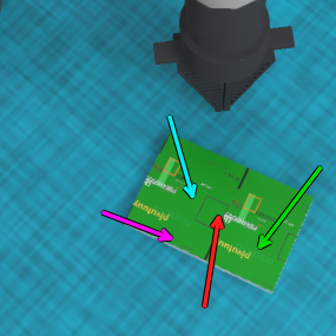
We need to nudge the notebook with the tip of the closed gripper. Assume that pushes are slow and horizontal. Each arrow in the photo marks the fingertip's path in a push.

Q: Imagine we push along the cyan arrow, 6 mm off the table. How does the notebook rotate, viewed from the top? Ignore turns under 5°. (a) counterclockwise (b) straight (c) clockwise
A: a
